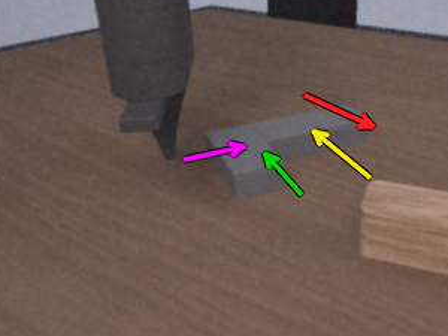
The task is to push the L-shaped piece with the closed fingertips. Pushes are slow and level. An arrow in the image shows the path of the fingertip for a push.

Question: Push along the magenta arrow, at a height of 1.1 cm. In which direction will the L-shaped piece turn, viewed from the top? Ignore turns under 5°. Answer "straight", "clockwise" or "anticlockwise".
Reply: straight
